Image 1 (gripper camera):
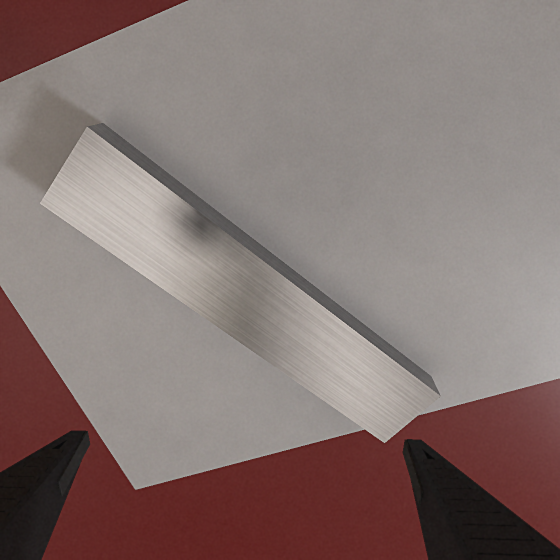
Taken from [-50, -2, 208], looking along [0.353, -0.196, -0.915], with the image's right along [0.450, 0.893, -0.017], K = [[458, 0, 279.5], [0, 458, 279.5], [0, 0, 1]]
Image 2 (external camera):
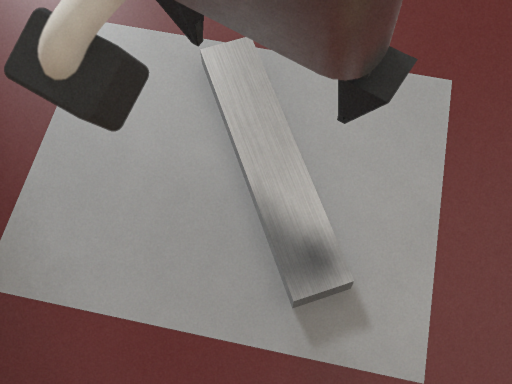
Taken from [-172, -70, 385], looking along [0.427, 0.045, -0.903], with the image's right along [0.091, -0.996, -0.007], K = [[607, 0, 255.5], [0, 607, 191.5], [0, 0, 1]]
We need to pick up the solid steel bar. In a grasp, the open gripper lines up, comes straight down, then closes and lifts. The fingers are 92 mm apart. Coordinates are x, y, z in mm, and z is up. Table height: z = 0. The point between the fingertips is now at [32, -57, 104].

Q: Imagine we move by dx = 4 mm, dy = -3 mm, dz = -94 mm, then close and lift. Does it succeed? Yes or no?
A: No

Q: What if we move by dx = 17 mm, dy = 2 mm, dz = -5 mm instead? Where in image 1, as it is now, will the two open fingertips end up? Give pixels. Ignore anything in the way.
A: [133, 461] and [426, 469]
